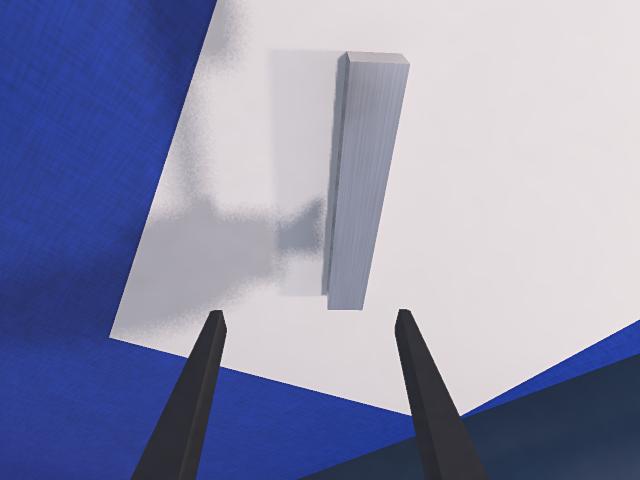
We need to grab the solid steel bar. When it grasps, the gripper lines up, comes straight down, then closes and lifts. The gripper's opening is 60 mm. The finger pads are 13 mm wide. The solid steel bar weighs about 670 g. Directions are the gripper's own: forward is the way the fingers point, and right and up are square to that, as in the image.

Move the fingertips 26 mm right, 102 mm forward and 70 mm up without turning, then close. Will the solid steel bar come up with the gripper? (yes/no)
no

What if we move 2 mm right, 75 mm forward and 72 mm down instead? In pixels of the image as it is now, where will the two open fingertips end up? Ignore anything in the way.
(268, 293) and (361, 292)

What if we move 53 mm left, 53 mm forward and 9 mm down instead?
(135, 240) and (262, 240)

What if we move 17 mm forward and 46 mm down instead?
(247, 351) and (374, 350)

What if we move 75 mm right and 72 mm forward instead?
(399, 202) and (515, 202)
